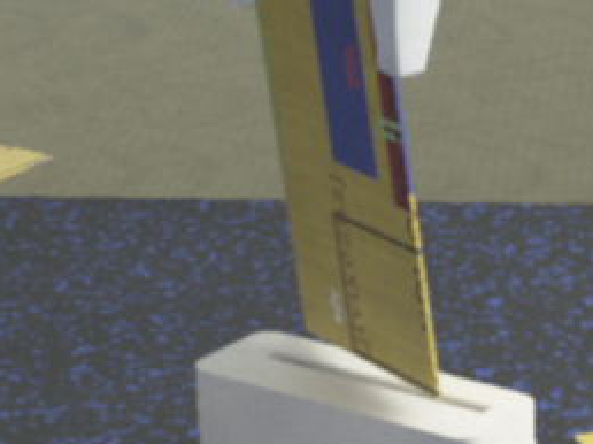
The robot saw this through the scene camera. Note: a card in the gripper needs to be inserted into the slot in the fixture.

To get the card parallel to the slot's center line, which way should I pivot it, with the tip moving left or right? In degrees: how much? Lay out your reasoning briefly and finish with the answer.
Tip at (371, 364)
50 mm back along its center line: (339, 140)
If it were straight, that would be at (364, 136)
The difference has a component of 25.5 px left
At about 4.9 px/mm, that's 25.5 / 4.9 = 5.2 mm
Its tail end leans asin(5.2 / 50) = 6° that way, so its tip points right
=> left, 6 deg
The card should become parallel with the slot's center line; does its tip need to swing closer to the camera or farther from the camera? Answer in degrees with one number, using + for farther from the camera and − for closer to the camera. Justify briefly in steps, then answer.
If it were straight, the card would be seen about 68° from end-on
It's seen about 67° from end-on
Its tail end leans 68 - 67 = 1° closer to the camera, so its tip points farther from the camera
=> -1
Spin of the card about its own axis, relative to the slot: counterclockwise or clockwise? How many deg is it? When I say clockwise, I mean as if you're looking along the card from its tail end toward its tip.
clockwise, 22 deg
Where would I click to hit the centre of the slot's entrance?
(376, 381)
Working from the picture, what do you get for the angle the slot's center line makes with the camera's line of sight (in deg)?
68 deg
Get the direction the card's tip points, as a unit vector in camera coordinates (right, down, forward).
[0.10, 0.89, 0.45]
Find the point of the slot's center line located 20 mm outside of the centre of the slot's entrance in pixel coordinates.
(373, 292)
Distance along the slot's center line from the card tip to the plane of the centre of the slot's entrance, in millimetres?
2.7 mm
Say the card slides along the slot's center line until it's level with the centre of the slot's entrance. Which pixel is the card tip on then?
(372, 376)
